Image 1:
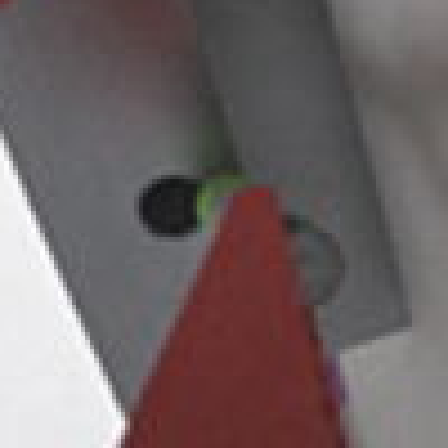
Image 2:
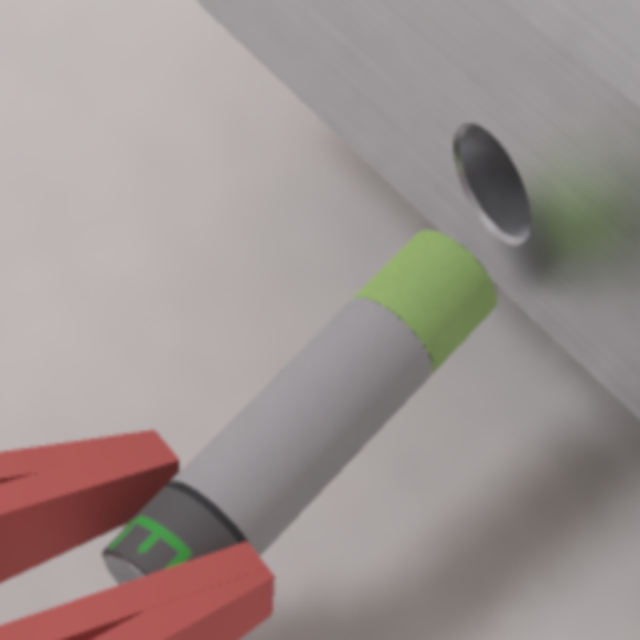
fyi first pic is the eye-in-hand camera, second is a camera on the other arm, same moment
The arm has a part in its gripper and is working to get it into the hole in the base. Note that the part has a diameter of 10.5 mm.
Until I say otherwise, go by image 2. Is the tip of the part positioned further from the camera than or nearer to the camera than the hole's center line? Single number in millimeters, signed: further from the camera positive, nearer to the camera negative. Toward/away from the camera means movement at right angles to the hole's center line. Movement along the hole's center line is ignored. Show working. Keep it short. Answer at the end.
Image 2: leading end at (457, 269), hole at (491, 184)
Image 1: leading end at (229, 204), hole at (173, 208)
Let g be the gap along the axis, d the offset away from image 2's camera, and s the offset downward in image 2
s ≈ 5.8 mm
In image 2 it looks 6.6 mm out along the axis: 0.9 g + 0.43 d - 0.01 s = 6.6
In image 1 it looks 8.9 mm across the axis (right is positive): 0.82 d + 0.57 s = 8.9
Solving: g = 4.1 mm, d = 6.8 mm
Answer: 6.8

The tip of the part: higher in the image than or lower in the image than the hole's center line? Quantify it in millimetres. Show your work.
Leading end at (457, 269), hole at (491, 184)
Gap along the axis ≈ 4.1 mm
Pushed straight in, it lands at (491, 251)
Its miss has a component of 60.2 px toward the bottom of the picture
Scale that way ≈ 10.45 px/mm
Offset = 60.2 / 10.45 = 5.8 mm
Answer: 5.8 mm lower

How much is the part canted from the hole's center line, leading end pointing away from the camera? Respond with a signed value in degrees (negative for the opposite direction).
4

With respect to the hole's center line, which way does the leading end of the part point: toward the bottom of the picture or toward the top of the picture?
up
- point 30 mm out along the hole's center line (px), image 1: (195, 306)
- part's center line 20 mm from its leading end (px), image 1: (258, 230)
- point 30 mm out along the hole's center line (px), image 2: (217, 320)
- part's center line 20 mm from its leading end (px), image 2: (321, 409)
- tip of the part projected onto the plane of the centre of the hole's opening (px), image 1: (225, 193)

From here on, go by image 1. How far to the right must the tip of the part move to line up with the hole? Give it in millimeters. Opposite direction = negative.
-8.9

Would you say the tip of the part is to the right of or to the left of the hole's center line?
right
